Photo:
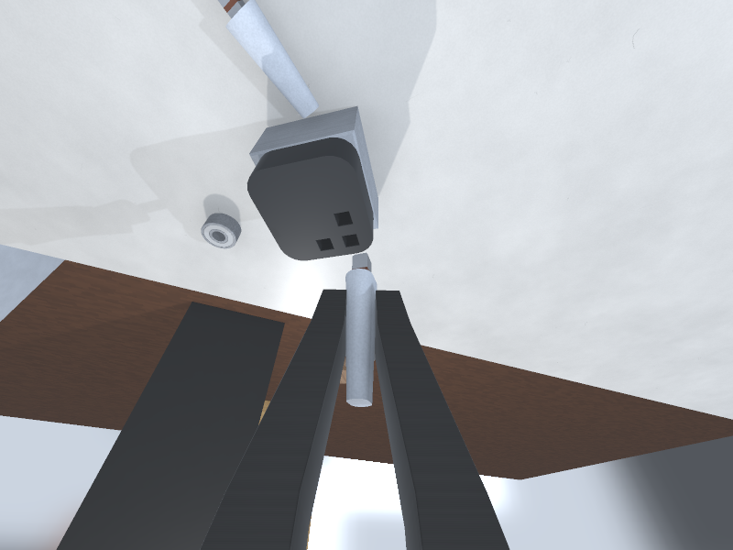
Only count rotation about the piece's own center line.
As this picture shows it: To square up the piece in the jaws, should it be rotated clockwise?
Yes
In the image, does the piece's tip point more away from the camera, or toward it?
Away
